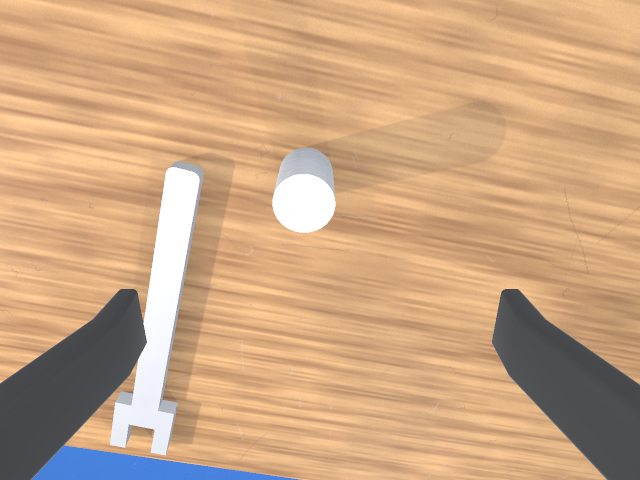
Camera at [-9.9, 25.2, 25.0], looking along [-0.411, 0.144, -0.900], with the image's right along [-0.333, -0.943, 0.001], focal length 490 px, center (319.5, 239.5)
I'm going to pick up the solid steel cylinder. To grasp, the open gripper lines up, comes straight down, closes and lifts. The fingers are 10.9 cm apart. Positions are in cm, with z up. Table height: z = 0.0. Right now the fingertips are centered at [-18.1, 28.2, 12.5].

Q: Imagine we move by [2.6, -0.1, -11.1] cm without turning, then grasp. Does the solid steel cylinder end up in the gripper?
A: No.

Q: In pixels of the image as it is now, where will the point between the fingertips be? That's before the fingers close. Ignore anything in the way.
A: [303, 144]

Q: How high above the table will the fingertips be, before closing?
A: 1.4 cm

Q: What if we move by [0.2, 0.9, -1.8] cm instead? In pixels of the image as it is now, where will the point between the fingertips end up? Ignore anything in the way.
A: [293, 291]

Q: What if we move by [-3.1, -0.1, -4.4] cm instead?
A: [347, 313]
